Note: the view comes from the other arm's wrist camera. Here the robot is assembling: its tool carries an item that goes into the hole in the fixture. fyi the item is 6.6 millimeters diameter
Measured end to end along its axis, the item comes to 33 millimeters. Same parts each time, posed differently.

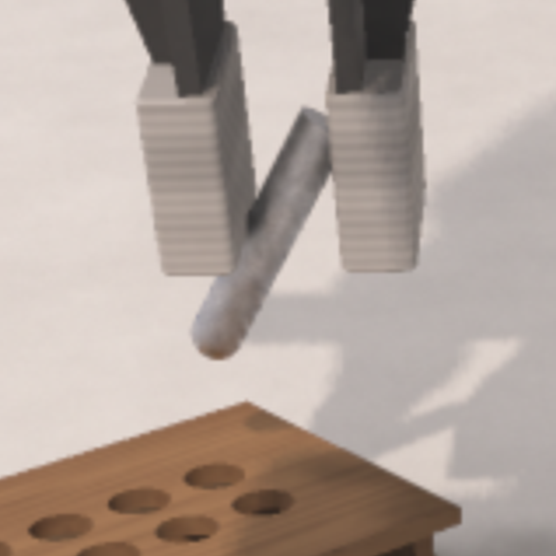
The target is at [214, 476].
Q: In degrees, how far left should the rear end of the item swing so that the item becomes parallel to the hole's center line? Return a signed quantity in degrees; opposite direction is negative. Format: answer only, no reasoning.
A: 32

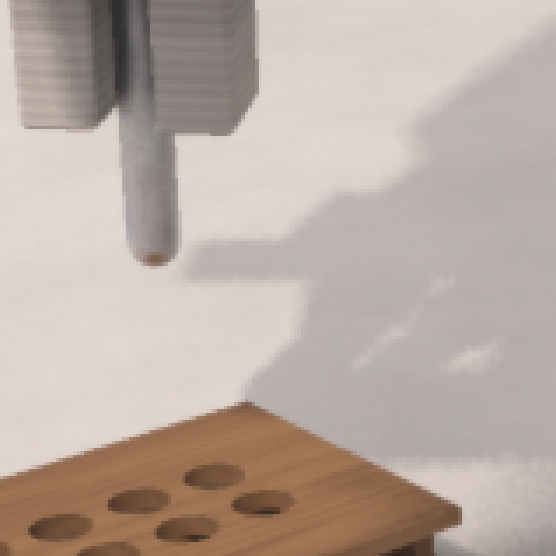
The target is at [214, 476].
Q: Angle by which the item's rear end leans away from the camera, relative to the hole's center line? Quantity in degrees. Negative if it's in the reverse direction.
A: 3
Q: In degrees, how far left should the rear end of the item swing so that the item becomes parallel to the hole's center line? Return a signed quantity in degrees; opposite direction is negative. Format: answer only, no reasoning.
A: 4

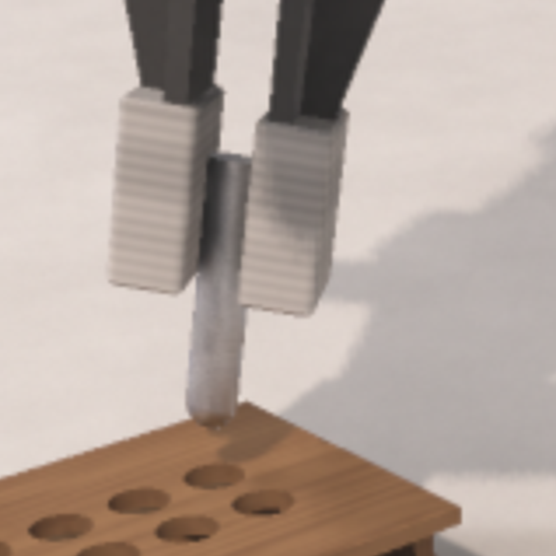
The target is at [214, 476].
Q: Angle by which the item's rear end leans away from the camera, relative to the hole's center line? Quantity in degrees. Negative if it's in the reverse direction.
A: 6
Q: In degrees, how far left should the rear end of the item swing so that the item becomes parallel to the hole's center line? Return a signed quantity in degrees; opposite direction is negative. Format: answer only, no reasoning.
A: 12

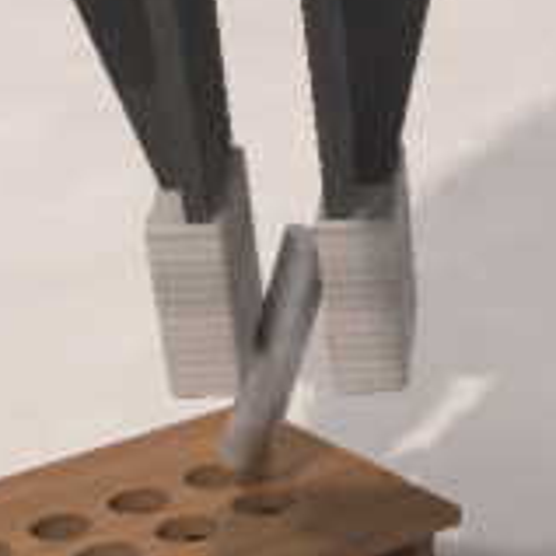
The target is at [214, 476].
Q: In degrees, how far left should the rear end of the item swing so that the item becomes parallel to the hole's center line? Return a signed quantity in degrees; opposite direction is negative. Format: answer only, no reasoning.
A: 21

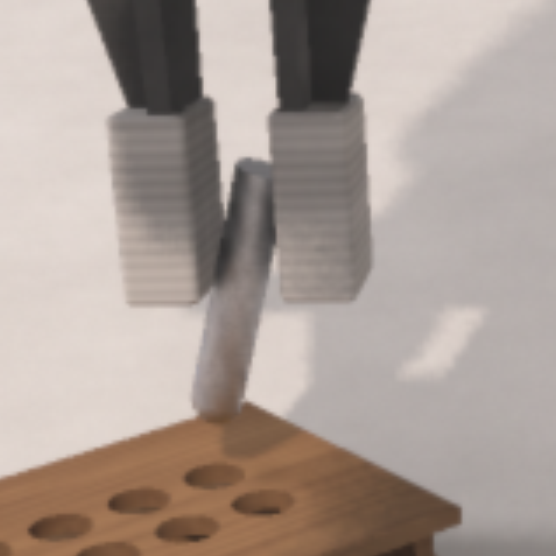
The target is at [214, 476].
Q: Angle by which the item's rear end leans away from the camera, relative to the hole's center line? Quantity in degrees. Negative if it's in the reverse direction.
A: -3
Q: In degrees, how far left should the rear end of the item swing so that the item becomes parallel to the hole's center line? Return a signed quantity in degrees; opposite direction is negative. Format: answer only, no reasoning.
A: 17

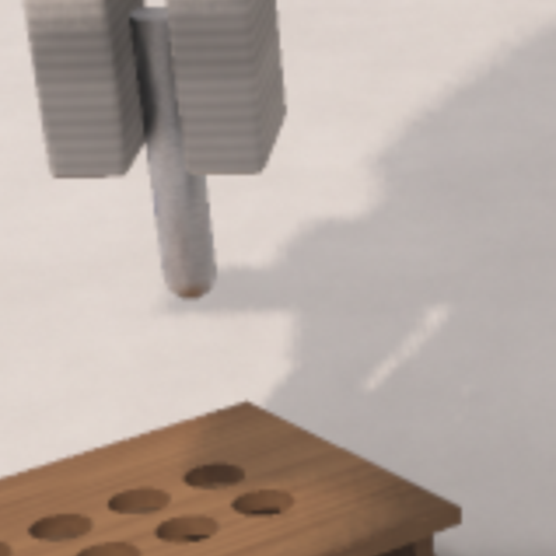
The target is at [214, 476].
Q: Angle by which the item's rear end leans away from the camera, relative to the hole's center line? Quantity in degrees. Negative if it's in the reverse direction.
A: 0
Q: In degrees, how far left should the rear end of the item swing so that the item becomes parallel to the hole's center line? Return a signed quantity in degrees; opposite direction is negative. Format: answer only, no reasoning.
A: 0

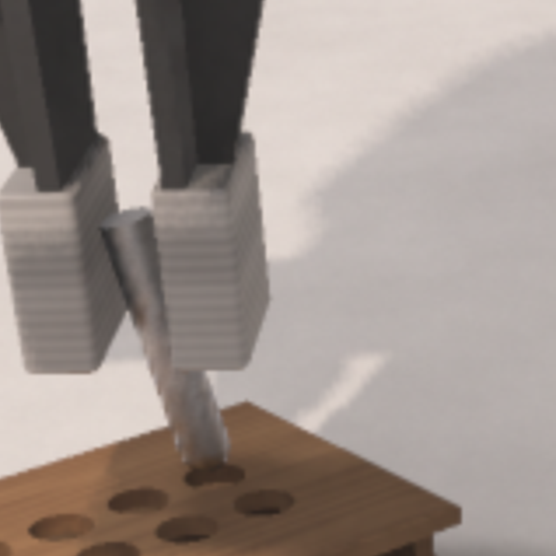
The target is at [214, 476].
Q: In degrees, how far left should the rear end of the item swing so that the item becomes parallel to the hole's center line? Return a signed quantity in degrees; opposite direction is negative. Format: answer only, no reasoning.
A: -12

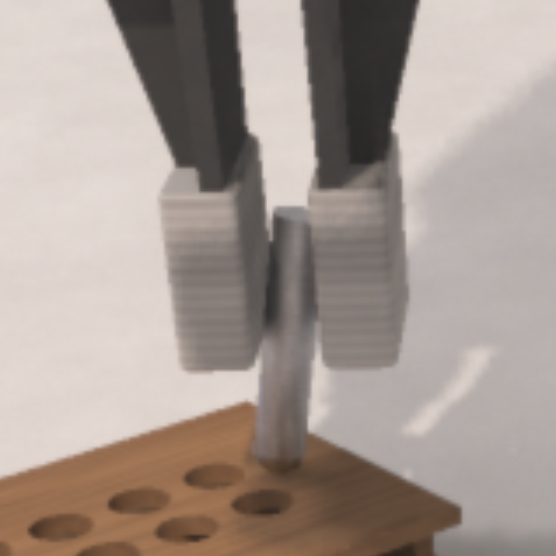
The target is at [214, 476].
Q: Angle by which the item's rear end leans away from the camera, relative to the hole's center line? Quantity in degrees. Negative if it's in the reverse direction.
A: 1
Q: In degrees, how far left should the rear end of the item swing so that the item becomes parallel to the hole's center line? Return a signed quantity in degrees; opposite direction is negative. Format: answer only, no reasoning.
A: 10
